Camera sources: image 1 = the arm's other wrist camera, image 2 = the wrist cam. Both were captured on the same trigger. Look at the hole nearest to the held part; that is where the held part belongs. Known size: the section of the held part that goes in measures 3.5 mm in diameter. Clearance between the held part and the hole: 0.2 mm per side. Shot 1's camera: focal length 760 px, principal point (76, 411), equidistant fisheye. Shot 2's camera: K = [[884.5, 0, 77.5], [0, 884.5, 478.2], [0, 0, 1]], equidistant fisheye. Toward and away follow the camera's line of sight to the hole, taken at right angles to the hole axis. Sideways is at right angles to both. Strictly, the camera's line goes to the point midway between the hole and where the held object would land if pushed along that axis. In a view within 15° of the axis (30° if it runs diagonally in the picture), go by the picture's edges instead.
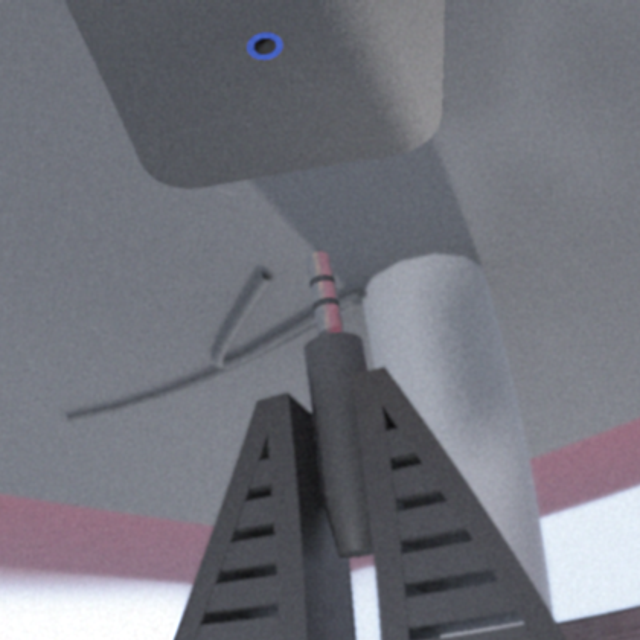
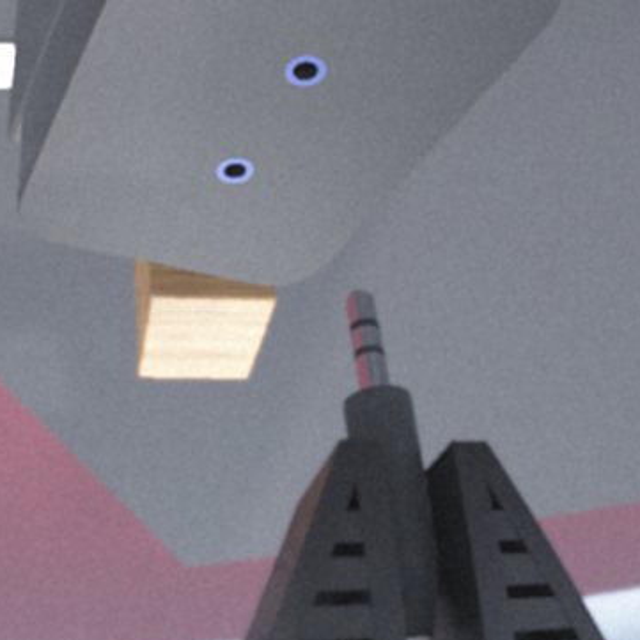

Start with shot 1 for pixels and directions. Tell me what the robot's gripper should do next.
Shift the held part 1 mm left and 2 mm towards the camera. Then push it straight in.

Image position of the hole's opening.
(264, 46)

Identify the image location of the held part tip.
(317, 255)

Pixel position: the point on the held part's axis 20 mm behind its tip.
(339, 389)

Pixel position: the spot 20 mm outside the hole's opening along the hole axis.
(285, 130)

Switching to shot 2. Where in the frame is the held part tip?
(358, 296)

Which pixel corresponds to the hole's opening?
(305, 70)

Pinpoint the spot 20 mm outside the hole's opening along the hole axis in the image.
(328, 169)

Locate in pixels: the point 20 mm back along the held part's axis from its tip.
(385, 451)

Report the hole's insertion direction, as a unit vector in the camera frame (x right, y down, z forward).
[0.00, -0.92, 0.38]

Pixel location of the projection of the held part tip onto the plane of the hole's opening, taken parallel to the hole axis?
(305, 60)

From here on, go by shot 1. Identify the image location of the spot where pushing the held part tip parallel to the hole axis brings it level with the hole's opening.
(272, 53)
